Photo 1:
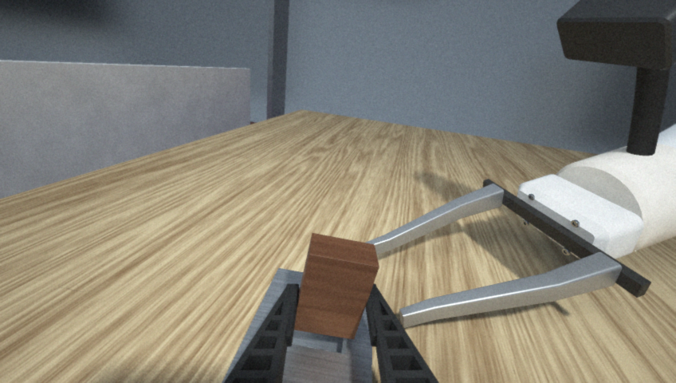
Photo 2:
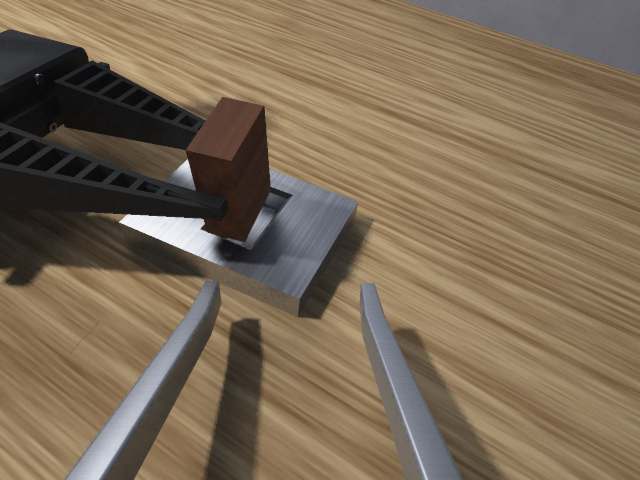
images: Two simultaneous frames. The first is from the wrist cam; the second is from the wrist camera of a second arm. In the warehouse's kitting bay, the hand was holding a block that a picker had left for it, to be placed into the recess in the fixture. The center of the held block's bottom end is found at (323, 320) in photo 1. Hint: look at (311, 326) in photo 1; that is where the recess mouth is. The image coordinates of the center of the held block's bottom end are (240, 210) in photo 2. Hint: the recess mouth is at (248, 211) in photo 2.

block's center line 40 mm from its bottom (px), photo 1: (340, 261)
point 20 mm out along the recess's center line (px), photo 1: (314, 297)
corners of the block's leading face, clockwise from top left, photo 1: (296, 303), (351, 312), (353, 339), (292, 329)
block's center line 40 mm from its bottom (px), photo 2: (229, 142)
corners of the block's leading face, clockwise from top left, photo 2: (236, 181), (271, 189), (244, 242), (207, 232)
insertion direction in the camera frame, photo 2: [-0.08, 0.67, 0.74]
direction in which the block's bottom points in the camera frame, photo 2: [-0.03, 0.60, 0.80]
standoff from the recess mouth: 6.0 mm
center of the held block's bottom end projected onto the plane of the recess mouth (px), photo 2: (240, 219)
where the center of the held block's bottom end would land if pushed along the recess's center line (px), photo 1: (322, 328)
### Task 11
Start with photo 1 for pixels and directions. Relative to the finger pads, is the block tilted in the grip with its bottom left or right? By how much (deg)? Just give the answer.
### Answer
left, 12°
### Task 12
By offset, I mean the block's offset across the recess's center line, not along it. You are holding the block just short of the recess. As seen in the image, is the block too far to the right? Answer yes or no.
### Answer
Yes
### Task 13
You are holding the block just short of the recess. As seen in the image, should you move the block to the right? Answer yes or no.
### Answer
No
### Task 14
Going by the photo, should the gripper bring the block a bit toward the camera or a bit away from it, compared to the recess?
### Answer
A bit away from the camera, 0.9 mm.
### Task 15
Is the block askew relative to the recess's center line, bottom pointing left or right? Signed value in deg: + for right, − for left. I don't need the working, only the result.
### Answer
-6
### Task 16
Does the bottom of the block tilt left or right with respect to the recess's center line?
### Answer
left
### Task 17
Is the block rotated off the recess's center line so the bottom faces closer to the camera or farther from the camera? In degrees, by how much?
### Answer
farther, 1°
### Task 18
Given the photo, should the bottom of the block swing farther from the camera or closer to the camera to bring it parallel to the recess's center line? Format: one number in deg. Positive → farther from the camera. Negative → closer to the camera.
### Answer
-1
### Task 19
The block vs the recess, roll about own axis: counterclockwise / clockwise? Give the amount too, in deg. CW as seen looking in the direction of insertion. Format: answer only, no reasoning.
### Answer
counterclockwise, 8°
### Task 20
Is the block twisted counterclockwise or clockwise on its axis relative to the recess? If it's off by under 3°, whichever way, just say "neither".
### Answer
counterclockwise
